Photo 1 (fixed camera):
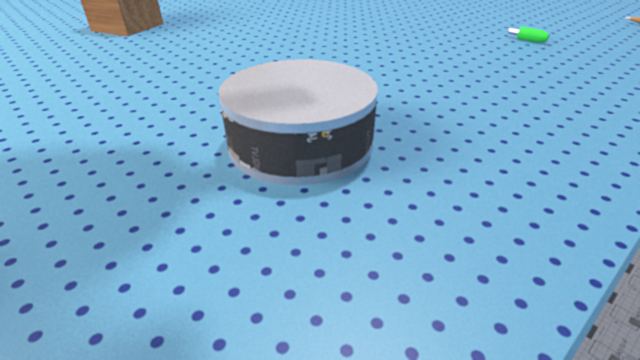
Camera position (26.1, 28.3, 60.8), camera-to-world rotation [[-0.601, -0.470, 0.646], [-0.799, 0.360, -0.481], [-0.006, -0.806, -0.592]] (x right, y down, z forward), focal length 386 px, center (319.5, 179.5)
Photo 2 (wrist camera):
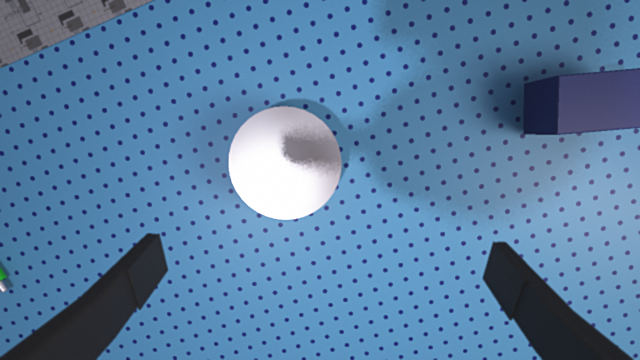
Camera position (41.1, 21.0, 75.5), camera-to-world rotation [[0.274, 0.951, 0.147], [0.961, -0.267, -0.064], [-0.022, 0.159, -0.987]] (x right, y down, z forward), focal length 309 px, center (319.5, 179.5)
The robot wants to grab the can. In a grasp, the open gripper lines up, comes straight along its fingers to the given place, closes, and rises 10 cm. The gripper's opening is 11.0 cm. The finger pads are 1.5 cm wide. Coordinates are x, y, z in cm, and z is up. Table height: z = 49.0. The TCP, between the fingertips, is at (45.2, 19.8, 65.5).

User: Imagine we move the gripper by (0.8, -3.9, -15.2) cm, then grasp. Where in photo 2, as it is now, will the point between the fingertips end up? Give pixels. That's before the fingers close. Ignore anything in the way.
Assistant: (283, 203)

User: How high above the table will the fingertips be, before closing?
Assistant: 1.4 cm

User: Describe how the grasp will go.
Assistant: It slips out as the fingers close.

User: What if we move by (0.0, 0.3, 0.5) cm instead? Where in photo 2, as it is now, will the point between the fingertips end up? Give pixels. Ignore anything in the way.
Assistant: (331, 260)
